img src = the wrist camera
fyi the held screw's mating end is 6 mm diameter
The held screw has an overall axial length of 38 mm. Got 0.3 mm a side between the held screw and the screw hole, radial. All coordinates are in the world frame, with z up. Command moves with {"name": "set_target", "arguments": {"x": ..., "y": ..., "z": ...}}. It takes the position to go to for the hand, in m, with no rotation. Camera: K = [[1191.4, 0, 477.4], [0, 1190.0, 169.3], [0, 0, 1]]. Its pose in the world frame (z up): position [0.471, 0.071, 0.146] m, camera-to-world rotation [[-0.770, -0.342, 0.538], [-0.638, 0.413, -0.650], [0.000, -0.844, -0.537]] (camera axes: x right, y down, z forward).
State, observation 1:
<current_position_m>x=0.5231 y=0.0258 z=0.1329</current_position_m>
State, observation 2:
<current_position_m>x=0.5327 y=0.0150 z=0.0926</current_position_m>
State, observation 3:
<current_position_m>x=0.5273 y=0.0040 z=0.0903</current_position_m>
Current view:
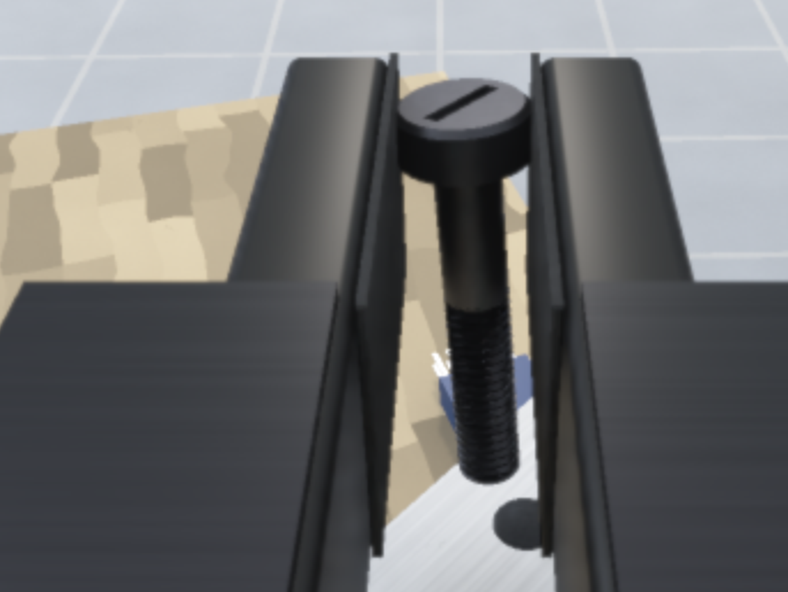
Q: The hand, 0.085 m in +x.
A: {"name": "set_target", "arguments": {"x": 0.6123, "y": 0.0040, "z": 0.0903}}

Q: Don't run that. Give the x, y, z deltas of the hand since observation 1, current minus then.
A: x=0.0042 y=-0.0218 z=-0.0426

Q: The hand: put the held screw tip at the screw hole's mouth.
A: {"name": "set_target", "arguments": {"x": 0.5247, "y": 0.0015, "z": 0.0819}}
